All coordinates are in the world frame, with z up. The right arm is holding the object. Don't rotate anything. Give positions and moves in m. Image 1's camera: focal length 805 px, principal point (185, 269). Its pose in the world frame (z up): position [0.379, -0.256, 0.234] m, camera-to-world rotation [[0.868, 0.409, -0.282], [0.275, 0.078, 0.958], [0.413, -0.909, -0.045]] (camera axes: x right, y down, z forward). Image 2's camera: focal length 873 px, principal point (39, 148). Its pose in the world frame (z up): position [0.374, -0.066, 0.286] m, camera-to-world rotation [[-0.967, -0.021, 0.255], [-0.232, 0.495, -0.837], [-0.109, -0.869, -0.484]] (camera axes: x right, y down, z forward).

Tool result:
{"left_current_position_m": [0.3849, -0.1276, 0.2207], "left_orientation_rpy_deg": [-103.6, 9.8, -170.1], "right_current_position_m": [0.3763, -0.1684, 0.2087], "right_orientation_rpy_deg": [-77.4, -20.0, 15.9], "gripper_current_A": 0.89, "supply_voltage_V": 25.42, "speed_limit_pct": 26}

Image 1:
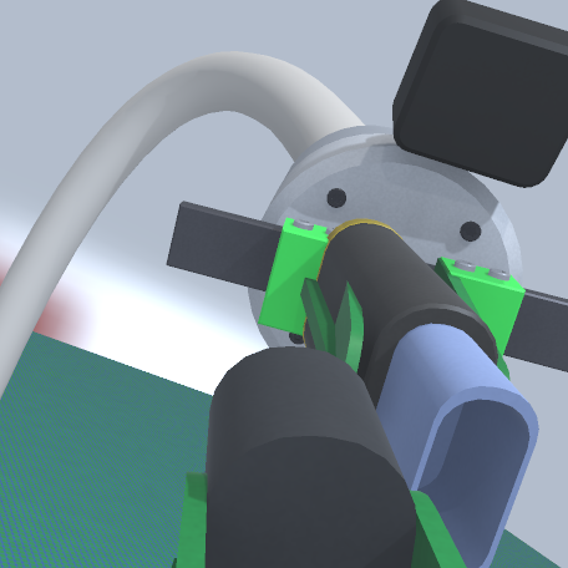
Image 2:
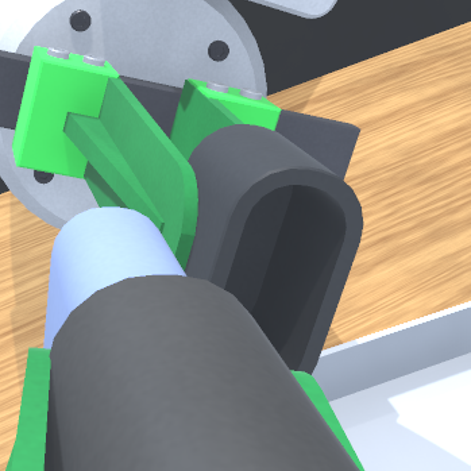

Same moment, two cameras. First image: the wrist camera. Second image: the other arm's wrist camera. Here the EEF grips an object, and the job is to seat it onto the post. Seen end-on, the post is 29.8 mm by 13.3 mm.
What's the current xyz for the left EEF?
[0.3849, -0.1276, 0.2207]

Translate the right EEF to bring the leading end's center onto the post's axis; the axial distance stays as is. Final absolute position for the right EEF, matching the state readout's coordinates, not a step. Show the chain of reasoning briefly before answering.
Now at [0.3763, -0.1684, 0.2087]
Move by [0.0231, 0.0075, 0.0046]
x: 0.3763 + 0.0231 = 0.3994
y: -0.1684 + 0.0075 = -0.1609
z: 0.2087 + 0.0046 = 0.2133
Answer: [0.3994, -0.1609, 0.2133]
